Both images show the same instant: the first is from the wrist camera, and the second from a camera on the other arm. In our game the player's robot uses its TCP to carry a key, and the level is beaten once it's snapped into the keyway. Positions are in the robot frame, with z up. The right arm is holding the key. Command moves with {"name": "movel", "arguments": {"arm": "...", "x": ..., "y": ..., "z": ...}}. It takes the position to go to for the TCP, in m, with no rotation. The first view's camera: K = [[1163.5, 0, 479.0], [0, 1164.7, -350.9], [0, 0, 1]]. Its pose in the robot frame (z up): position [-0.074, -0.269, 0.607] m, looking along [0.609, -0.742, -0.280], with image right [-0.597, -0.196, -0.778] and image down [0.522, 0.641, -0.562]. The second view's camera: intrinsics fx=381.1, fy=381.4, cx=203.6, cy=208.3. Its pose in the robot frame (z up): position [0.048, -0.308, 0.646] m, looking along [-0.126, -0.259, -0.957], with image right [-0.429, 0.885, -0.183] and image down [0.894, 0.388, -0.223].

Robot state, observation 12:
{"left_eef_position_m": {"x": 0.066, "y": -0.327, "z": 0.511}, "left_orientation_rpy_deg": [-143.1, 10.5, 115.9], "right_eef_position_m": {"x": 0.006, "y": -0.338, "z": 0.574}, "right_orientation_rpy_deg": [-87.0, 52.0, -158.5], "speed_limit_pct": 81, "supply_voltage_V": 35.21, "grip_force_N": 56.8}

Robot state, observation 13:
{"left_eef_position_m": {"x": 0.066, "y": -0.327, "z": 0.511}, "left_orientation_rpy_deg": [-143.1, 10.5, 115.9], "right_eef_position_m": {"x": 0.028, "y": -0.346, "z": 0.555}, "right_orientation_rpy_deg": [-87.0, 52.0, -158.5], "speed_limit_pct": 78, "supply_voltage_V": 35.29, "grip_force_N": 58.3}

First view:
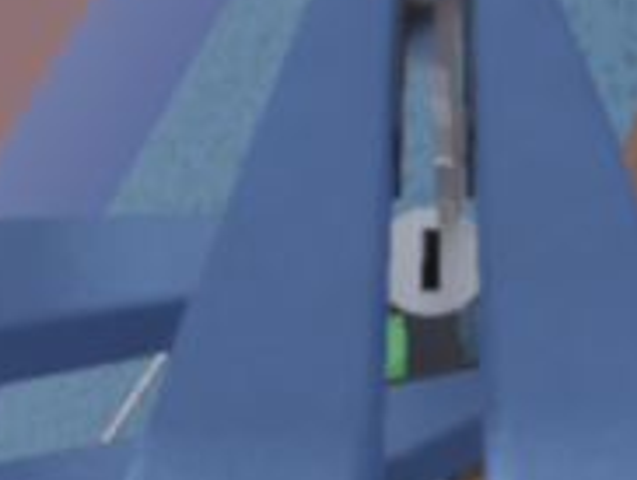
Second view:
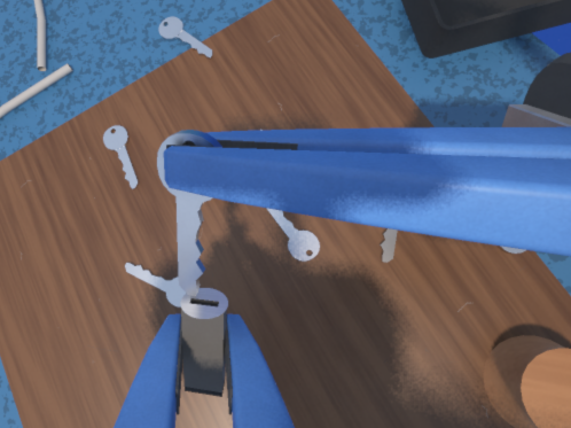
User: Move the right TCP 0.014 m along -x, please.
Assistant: {"name": "movel", "arguments": {"arm": "right", "x": 0.014, "y": -0.346, "z": 0.555}}
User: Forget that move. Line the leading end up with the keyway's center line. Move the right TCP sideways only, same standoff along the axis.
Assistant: {"name": "movel", "arguments": {"arm": "right", "x": 0.028, "y": -0.342, "z": 0.557}}
